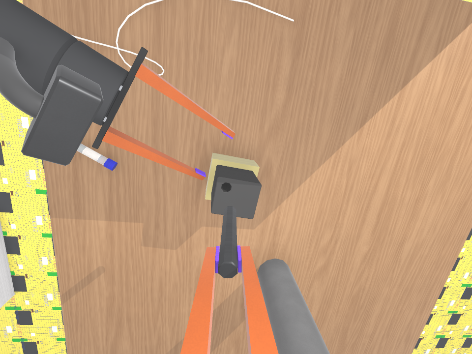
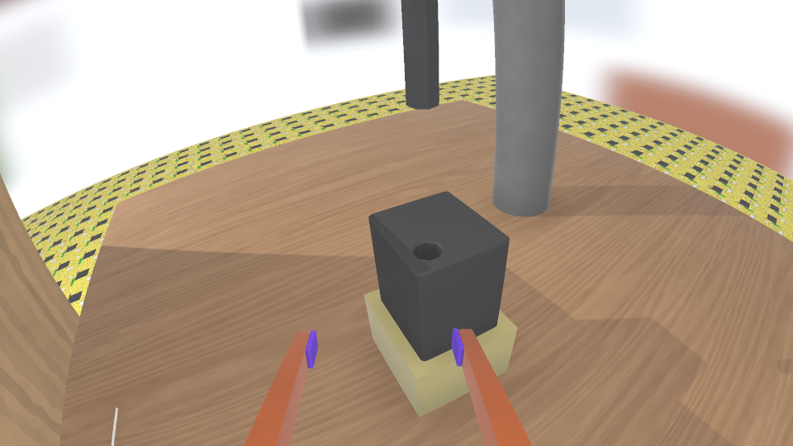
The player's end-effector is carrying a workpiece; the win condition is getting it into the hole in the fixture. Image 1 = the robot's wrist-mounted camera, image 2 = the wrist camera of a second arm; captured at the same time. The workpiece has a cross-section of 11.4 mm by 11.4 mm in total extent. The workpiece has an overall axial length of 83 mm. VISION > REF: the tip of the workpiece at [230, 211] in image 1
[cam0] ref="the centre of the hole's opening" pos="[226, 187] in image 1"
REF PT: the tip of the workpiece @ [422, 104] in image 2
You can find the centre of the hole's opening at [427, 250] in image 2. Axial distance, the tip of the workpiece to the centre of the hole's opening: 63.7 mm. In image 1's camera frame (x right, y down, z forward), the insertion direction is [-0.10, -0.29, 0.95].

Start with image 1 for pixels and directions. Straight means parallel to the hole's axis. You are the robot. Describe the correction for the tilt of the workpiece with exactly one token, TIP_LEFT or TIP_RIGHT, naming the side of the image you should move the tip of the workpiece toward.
TIP_LEFT
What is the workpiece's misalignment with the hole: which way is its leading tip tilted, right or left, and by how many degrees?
Right, 5 degrees
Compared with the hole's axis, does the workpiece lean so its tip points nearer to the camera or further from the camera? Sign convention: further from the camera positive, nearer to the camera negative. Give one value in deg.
3
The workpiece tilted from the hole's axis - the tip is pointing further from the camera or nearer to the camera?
Further
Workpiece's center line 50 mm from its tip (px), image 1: [229, 240]
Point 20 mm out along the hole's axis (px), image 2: [426, 211]
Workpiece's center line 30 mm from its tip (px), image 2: [420, 20]
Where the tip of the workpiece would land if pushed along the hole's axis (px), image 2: [429, 249]
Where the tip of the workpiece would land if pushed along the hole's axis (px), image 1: [226, 188]
